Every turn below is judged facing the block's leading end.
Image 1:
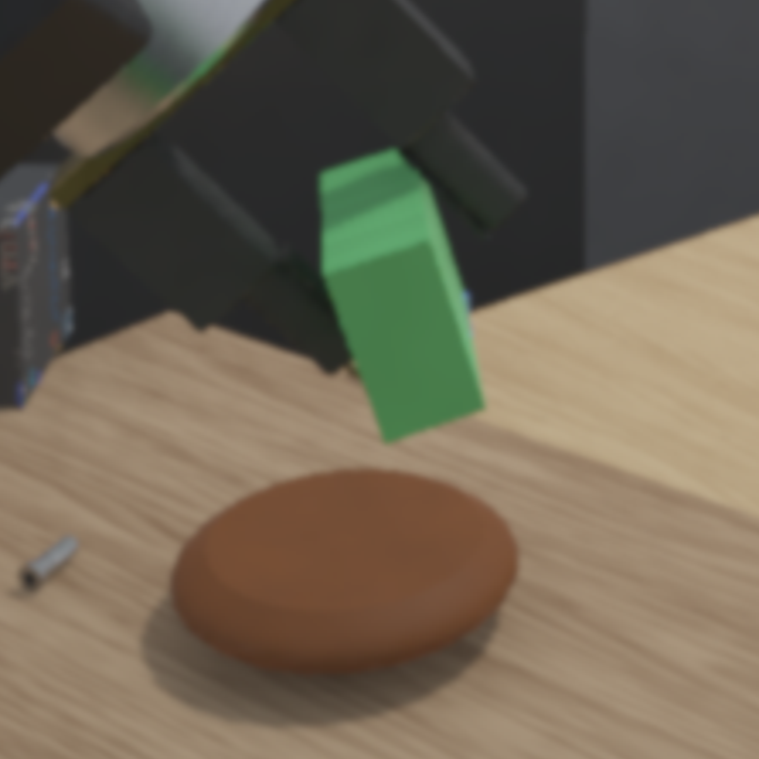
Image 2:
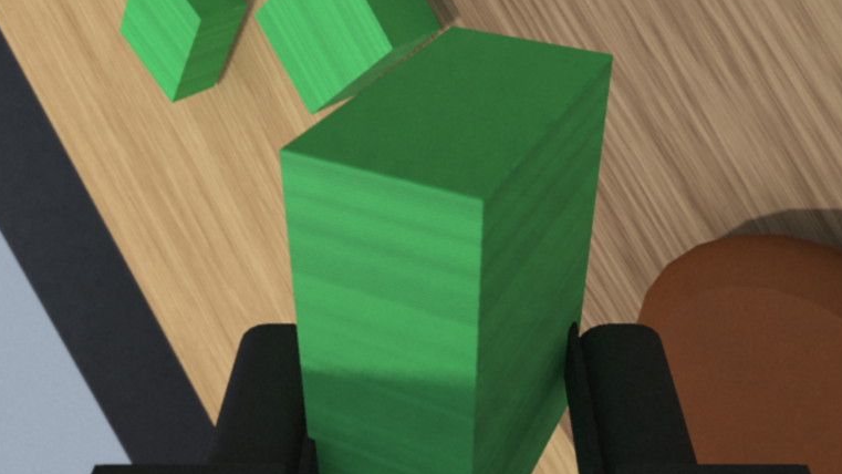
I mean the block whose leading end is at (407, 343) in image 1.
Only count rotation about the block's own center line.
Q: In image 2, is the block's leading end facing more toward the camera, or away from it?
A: Toward
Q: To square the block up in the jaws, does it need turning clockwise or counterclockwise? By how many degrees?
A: Counterclockwise, 25 degrees
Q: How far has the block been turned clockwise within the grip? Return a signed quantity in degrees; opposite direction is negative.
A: 25
